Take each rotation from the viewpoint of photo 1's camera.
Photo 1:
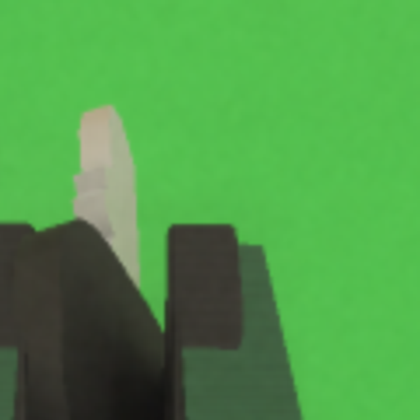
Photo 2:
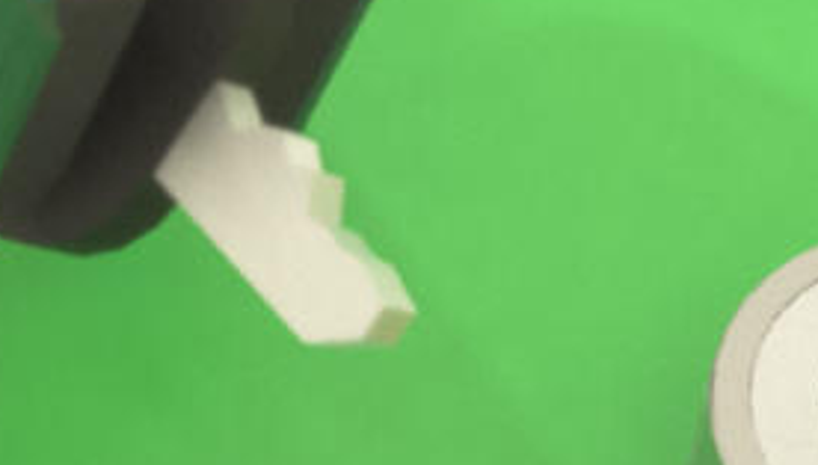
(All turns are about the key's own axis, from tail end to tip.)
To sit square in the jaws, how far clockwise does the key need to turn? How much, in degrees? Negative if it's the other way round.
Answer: 24
